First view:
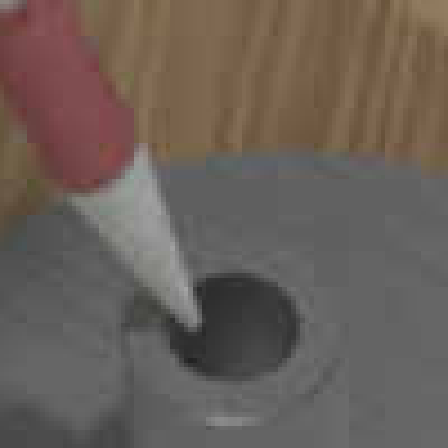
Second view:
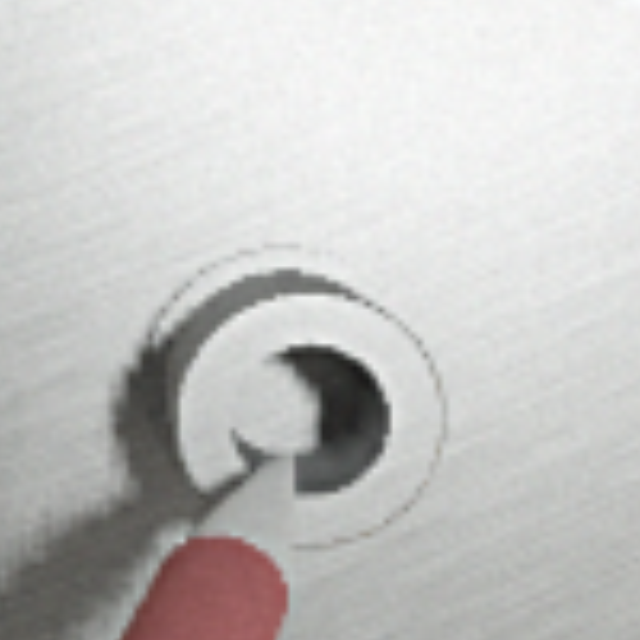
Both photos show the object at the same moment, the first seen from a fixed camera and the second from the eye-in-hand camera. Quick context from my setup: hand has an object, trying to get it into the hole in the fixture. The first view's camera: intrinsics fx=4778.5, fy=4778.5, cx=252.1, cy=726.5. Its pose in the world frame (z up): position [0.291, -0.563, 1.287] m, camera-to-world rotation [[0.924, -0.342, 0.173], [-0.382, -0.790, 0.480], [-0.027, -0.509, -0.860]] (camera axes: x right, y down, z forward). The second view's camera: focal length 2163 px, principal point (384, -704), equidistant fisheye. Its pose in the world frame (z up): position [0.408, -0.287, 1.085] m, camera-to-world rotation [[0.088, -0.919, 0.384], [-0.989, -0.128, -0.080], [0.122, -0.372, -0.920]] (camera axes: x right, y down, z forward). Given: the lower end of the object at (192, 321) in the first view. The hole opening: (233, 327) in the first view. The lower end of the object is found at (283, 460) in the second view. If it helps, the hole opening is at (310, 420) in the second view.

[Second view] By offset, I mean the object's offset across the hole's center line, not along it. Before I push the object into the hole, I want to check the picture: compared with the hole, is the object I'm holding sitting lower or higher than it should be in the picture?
lower
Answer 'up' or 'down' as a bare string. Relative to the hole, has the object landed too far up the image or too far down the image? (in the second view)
down
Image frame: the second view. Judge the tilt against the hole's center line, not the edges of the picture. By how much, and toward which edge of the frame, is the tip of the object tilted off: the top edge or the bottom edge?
14.1° toward the top edge
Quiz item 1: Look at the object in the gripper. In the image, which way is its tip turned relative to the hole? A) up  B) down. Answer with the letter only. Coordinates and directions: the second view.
A
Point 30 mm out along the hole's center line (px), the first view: (223, 140)
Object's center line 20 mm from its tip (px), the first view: (116, 190)
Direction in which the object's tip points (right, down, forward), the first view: [0.35, 0.56, 0.75]
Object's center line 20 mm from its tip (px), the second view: (237, 560)
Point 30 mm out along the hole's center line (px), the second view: (350, 477)
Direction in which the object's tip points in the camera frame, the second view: [0.12, 0.14, 0.98]
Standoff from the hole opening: 0.0005 m
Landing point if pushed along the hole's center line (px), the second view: (283, 459)
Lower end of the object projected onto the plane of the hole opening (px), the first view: (192, 324)
